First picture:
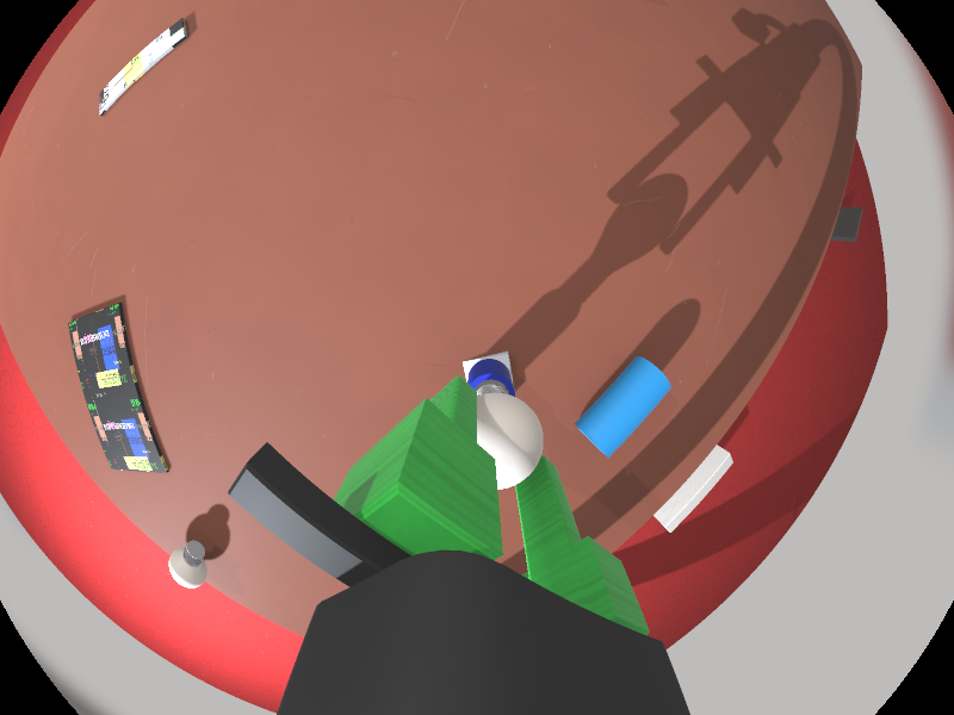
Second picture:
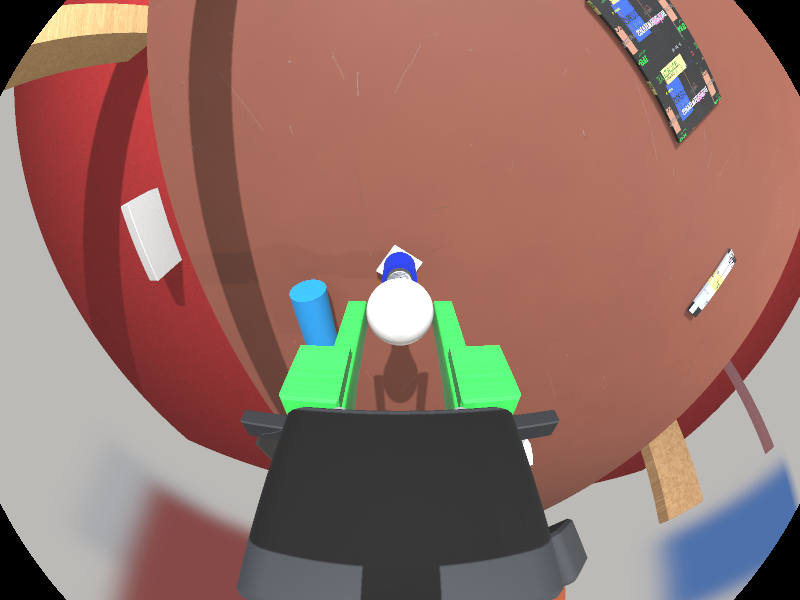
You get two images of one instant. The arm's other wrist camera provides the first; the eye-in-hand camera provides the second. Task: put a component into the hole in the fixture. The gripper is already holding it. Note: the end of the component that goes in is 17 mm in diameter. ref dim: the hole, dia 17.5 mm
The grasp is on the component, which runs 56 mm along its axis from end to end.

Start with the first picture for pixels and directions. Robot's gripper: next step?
It's lined up and straight, so push it straight in.
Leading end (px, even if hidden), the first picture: (491, 399)
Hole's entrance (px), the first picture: (490, 396)
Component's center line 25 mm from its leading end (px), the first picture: (493, 424)
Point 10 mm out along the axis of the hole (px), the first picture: (491, 405)
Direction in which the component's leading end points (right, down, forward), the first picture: [0.00, -0.29, 0.96]
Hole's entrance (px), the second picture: (399, 280)
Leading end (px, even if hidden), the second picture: (399, 282)
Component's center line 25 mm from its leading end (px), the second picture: (399, 300)
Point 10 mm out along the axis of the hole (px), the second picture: (399, 286)
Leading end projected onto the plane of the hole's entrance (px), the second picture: (399, 279)
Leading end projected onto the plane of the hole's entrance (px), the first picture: (490, 396)
